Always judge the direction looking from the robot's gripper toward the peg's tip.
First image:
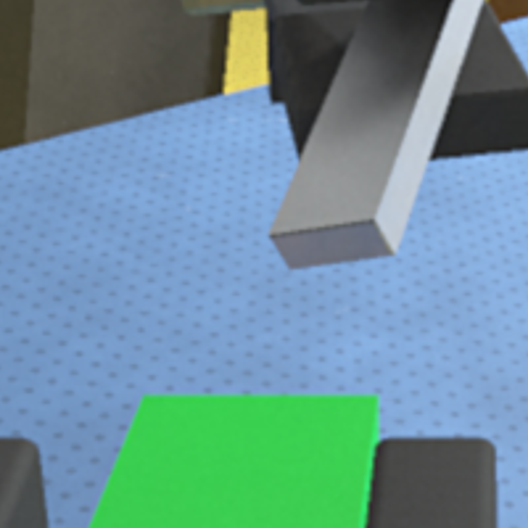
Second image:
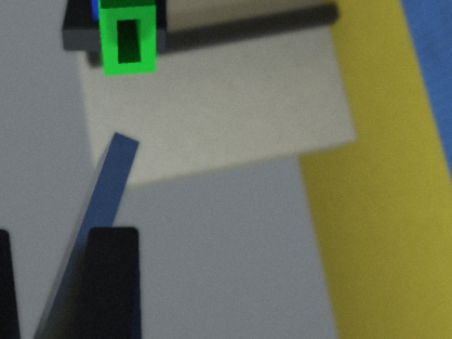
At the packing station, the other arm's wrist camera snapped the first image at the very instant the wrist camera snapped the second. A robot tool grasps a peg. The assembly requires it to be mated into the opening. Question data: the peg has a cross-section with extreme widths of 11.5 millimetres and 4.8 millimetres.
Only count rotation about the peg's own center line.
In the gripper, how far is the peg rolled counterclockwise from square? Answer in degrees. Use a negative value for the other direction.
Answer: -20
